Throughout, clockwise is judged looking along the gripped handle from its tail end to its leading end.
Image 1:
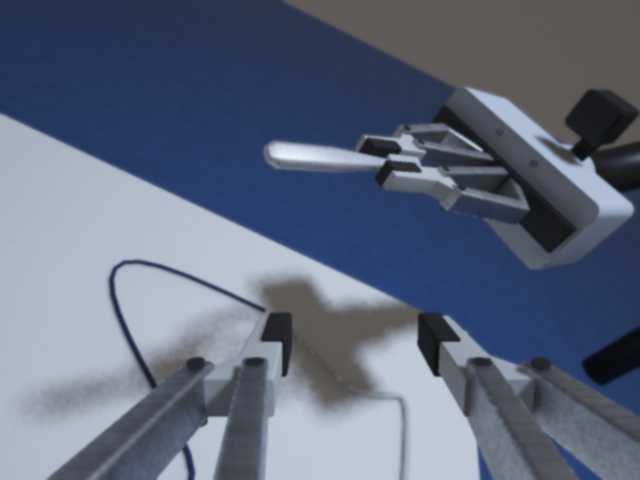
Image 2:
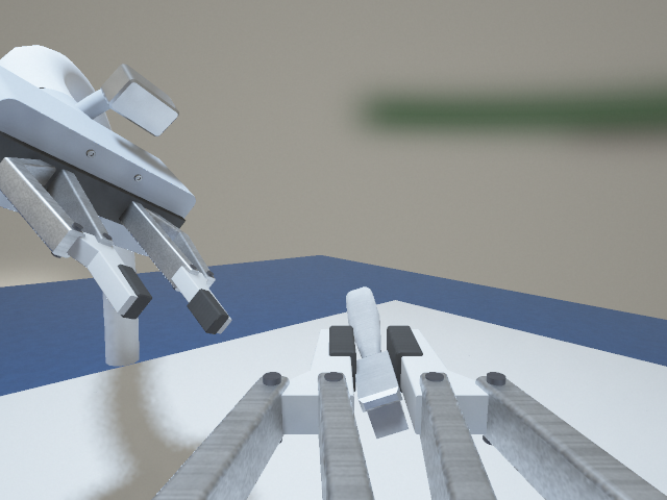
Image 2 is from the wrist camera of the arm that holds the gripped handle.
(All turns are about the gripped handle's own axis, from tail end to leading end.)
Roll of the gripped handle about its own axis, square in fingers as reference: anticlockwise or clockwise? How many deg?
Anticlockwise, 19°
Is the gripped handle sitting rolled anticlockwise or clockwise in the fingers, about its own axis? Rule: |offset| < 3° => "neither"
Anticlockwise
